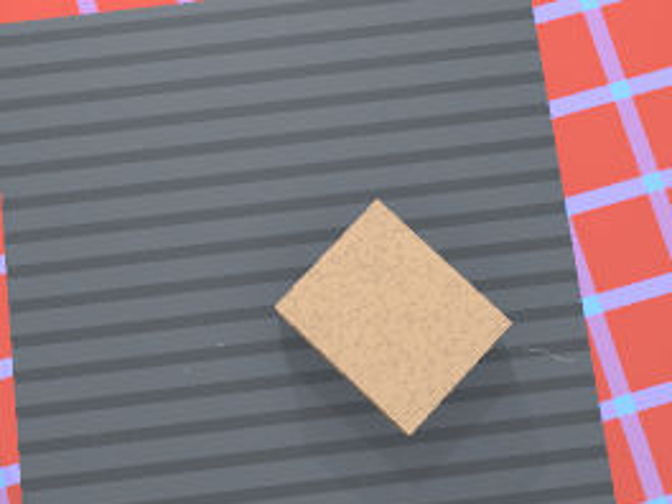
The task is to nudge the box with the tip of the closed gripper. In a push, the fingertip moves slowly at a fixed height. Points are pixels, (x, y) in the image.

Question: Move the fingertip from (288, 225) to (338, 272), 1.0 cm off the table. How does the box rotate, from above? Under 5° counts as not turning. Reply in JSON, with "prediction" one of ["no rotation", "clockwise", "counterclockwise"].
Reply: {"prediction": "no rotation"}
